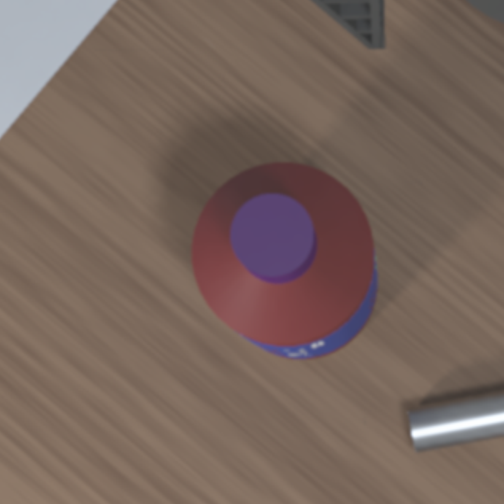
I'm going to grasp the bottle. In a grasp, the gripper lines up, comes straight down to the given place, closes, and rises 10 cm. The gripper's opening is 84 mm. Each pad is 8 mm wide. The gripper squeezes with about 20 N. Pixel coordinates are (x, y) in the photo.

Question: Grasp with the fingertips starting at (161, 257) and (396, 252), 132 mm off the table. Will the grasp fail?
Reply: No.
